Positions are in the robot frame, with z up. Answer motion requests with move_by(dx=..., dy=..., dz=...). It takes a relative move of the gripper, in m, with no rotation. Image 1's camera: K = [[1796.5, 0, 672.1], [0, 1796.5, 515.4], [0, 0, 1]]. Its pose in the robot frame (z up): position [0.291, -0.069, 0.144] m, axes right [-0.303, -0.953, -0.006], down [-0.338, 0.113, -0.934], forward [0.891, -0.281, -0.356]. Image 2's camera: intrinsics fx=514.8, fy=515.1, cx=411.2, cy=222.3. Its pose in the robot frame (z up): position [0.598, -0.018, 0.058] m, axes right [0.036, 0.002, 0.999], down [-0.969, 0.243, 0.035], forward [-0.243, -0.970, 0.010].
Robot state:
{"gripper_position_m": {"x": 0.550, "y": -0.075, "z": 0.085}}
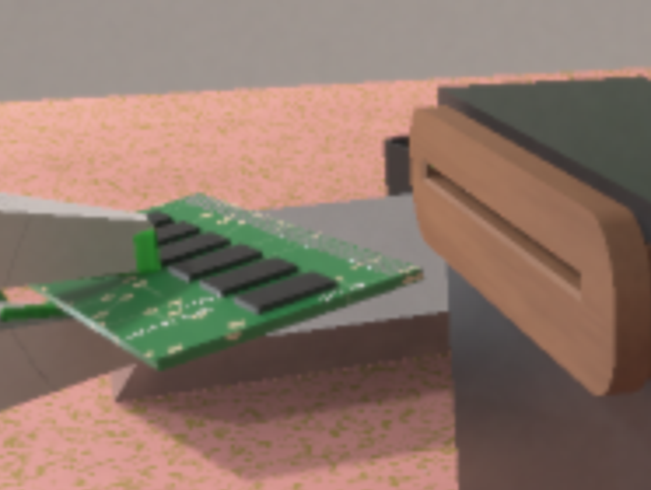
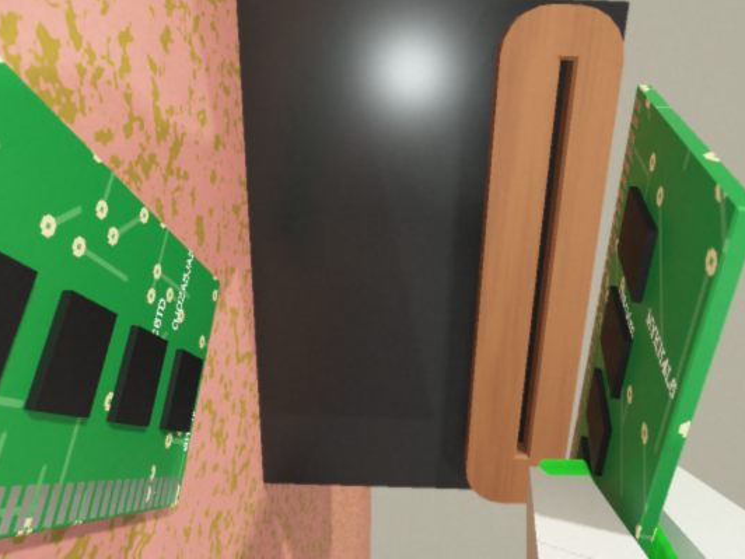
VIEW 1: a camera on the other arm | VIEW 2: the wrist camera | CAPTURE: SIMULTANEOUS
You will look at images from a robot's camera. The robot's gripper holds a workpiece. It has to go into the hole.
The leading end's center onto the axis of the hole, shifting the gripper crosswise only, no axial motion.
move_by(dx=0.002, dy=0.000, dz=-0.001)
